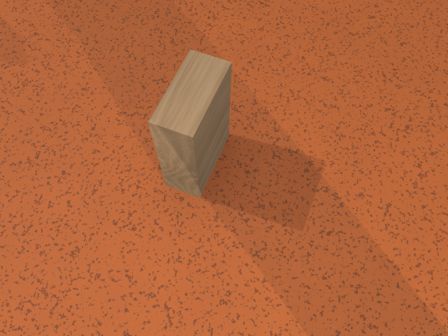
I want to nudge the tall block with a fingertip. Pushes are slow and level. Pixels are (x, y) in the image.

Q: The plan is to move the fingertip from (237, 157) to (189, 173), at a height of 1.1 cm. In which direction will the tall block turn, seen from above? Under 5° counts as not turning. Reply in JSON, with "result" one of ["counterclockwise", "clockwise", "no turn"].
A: {"result": "clockwise"}
